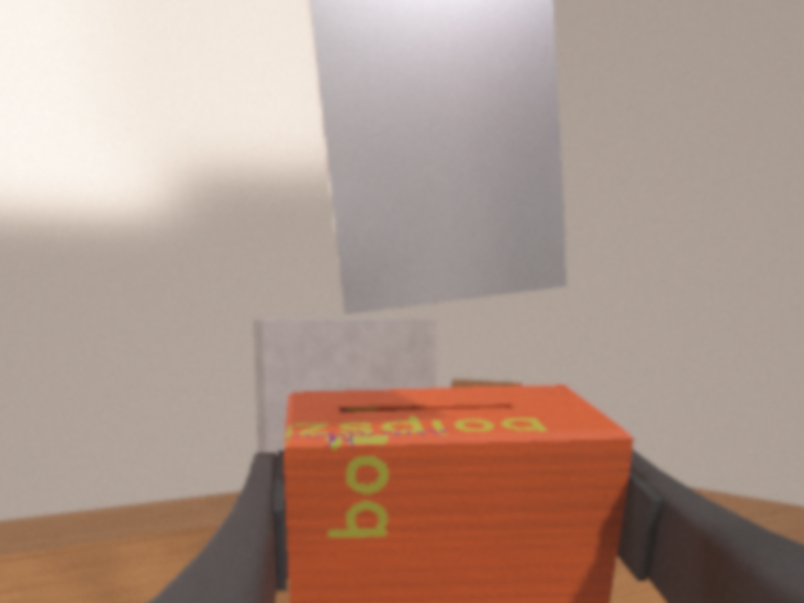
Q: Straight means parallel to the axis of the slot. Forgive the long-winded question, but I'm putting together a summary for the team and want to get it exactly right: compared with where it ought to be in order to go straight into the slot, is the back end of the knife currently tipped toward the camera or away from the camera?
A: Away
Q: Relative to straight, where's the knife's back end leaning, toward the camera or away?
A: It's leaning away from the camera.
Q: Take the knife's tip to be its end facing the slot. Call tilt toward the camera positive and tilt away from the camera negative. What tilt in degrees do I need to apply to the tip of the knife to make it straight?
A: -9°
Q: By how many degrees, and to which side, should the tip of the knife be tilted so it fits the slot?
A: 7° to the left
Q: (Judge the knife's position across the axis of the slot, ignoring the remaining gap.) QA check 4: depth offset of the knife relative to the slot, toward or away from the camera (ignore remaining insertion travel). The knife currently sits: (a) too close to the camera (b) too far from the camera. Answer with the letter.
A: a
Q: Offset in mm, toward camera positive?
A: 28.4 mm
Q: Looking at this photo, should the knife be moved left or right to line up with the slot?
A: It should be moved left.
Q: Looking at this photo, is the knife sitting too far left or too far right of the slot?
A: It's sitting too far right.
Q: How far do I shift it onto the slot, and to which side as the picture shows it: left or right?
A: 3.5 mm to the left
